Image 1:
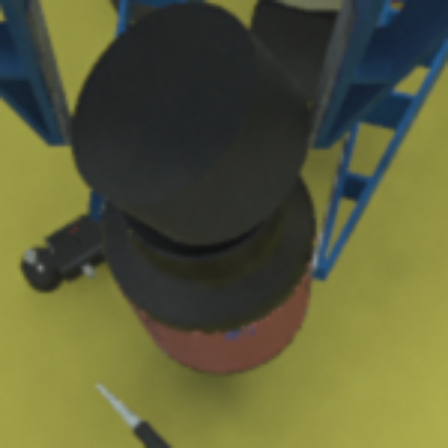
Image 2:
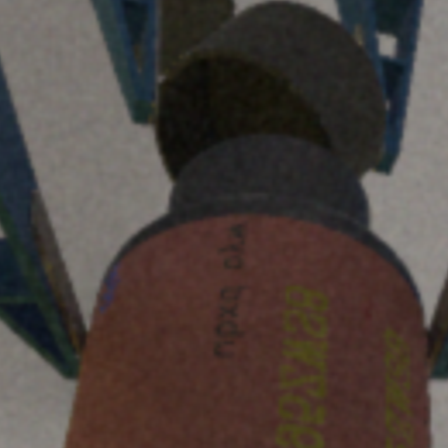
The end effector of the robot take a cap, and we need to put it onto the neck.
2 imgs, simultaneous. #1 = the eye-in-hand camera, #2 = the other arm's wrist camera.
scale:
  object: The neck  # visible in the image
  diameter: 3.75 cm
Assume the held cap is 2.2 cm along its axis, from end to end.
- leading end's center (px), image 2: [241, 155]
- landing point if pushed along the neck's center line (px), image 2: [234, 214]
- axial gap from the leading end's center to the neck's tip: 17 mm
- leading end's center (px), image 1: [219, 149]

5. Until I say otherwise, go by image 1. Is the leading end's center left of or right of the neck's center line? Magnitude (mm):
6 mm right

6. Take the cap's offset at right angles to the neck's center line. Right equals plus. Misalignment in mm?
6 mm
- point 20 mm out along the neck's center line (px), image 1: [186, 140]

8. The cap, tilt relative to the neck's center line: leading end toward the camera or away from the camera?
toward

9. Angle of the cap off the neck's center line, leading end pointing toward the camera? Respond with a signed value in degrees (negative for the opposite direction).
8
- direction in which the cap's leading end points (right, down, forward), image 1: [0.54, 0.32, 0.78]
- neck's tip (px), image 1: [196, 180]

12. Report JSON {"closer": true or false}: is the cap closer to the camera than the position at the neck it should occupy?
{"closer": true}

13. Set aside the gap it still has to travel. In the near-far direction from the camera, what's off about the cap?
It's too near the camera.
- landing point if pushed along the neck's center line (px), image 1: [224, 183]
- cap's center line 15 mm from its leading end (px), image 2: [278, 120]
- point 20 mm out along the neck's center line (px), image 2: [274, 151]
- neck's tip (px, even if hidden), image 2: [268, 219]

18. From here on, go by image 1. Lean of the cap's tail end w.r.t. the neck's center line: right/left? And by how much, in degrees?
25° left

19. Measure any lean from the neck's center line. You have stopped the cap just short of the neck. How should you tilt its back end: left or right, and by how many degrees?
Right, 25°
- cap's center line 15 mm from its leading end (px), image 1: [179, 117]
